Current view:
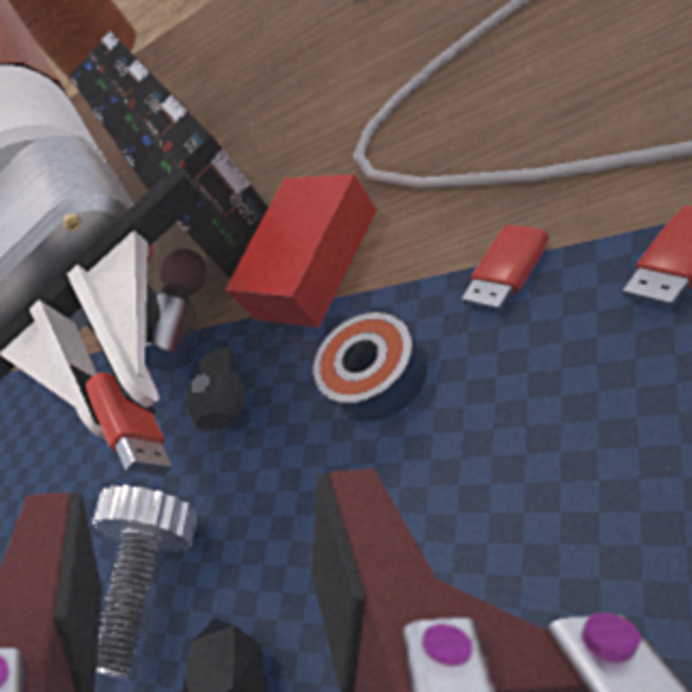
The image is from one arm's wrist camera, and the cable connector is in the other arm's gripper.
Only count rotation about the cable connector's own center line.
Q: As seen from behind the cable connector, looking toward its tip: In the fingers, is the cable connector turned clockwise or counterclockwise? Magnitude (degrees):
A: 14° clockwise
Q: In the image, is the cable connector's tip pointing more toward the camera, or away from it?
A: toward
